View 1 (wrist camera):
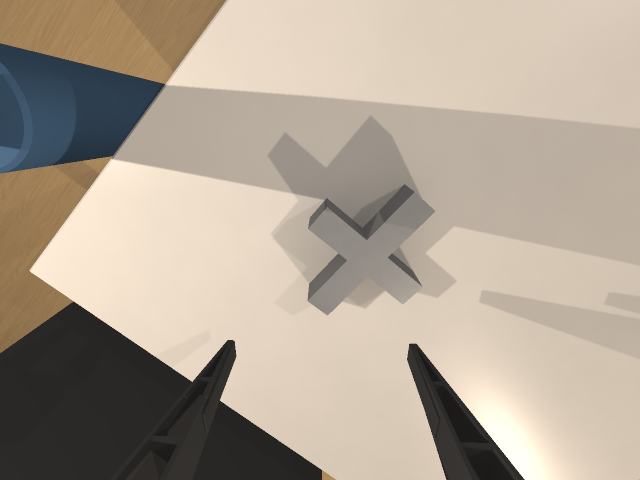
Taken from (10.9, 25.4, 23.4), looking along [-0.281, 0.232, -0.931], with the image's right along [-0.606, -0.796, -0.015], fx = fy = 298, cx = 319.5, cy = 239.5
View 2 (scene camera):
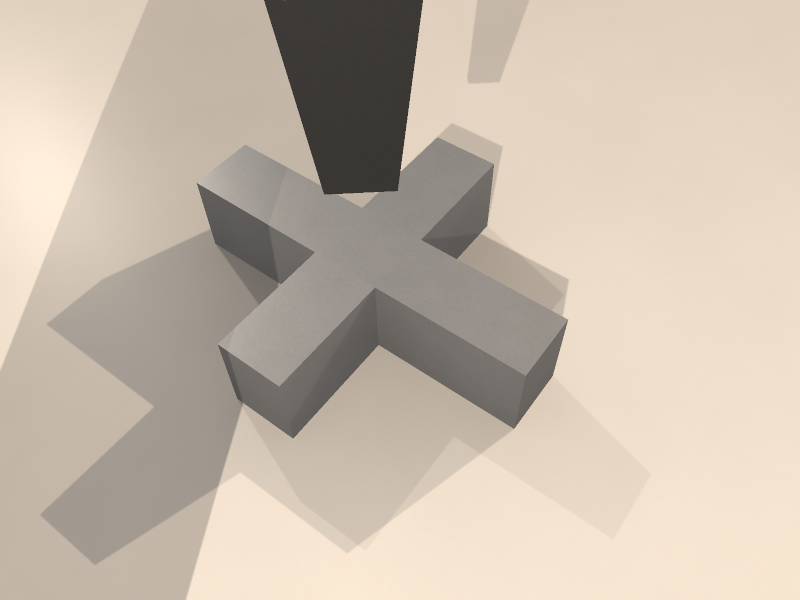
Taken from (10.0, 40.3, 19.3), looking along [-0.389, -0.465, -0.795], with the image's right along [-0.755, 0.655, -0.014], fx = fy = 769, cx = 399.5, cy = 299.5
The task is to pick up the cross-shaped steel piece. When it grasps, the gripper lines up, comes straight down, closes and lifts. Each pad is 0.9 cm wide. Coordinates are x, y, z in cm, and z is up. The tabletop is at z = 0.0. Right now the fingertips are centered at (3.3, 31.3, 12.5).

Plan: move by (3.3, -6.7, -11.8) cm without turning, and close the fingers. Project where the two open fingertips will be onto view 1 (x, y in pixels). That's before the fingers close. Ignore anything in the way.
(315, 166) and (421, 167)

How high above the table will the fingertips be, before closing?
0.7 cm

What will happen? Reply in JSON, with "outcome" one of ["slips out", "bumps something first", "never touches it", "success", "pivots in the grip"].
{"outcome": "never touches it"}

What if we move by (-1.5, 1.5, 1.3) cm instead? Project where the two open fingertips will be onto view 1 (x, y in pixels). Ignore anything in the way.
(224, 407) and (403, 411)

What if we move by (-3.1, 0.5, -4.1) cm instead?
(282, 337) and (410, 340)

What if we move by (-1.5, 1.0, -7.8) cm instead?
(269, 292) and (378, 294)

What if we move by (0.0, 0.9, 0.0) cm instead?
(222, 357) and (391, 360)
